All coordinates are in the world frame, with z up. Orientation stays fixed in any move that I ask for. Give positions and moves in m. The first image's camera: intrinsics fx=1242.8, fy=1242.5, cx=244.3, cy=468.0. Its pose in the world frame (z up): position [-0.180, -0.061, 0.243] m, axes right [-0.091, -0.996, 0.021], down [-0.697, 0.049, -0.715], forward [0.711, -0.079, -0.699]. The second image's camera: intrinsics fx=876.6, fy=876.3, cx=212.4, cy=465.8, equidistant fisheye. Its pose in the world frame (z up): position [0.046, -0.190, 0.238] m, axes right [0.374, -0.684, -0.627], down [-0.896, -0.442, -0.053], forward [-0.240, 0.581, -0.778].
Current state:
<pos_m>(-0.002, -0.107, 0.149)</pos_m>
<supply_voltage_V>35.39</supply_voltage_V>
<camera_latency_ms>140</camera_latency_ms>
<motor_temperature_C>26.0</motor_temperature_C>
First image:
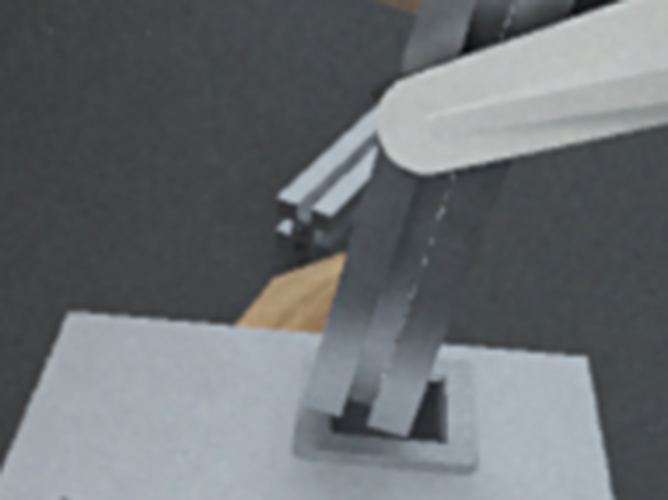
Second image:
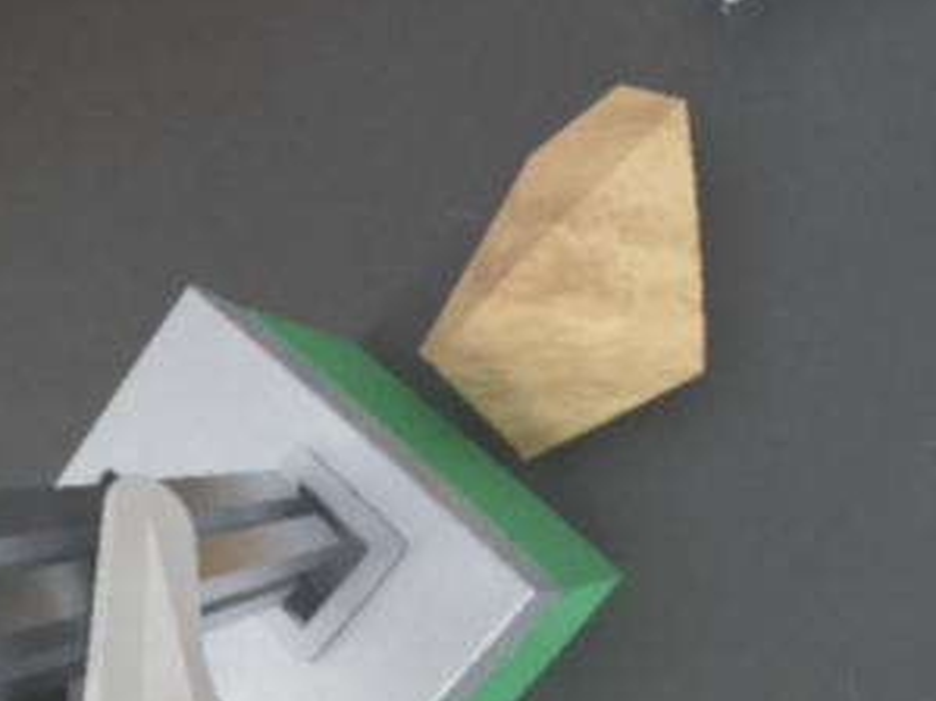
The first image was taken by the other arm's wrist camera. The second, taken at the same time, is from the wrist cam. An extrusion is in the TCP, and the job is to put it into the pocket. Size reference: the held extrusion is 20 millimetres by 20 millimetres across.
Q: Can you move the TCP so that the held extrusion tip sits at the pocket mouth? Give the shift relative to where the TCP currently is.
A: (-0.001, -0.005, -0.003)
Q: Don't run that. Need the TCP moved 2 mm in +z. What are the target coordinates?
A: (-0.002, -0.107, 0.151)
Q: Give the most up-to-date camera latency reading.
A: 140 ms
